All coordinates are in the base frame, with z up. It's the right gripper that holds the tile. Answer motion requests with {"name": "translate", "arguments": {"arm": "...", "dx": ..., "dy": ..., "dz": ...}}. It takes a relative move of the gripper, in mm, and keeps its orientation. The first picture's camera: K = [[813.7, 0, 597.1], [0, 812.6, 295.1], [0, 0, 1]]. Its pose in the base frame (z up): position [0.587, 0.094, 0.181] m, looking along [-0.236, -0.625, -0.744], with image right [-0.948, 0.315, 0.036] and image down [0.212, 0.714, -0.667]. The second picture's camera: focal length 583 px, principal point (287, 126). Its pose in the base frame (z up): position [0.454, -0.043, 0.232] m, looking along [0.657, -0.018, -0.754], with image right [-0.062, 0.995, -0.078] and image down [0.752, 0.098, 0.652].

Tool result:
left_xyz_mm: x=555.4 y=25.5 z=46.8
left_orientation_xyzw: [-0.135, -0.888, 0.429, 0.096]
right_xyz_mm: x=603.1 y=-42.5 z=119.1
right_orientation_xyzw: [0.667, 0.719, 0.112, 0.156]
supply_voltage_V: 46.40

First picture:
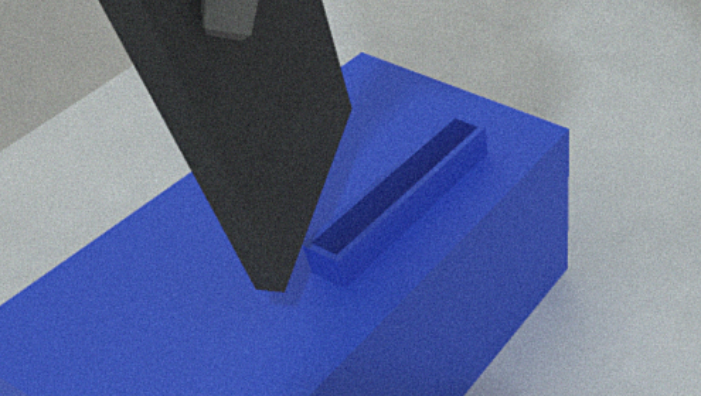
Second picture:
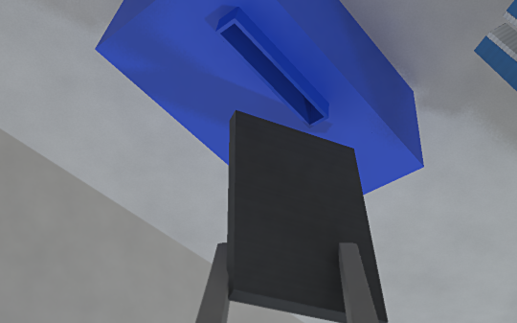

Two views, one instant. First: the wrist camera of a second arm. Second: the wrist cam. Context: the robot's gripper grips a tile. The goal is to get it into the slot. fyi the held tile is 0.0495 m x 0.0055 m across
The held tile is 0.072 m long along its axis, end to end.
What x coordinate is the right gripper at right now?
603.1 mm
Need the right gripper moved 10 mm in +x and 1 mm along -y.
{"name": "translate", "arguments": {"arm": "right", "dx": 10.0, "dy": -1.0, "dz": 0.0}}
